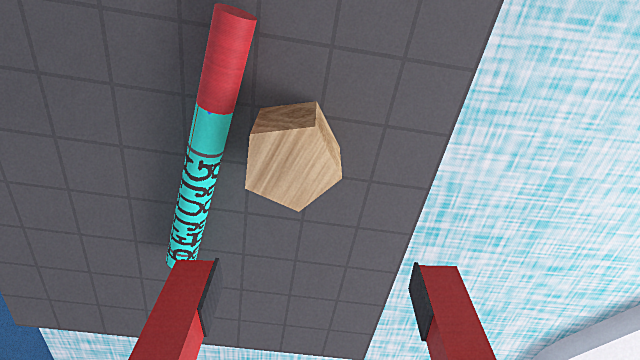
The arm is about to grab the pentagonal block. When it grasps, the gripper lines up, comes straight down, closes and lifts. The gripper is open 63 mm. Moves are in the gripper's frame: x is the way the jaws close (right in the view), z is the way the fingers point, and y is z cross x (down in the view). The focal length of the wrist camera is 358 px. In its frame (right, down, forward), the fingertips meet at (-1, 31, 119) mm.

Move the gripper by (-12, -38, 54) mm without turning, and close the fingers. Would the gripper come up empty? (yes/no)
yes

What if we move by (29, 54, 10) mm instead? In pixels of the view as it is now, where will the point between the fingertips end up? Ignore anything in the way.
(381, 345)

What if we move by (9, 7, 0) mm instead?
(341, 287)

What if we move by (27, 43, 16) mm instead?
(378, 316)

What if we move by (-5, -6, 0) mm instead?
(301, 260)
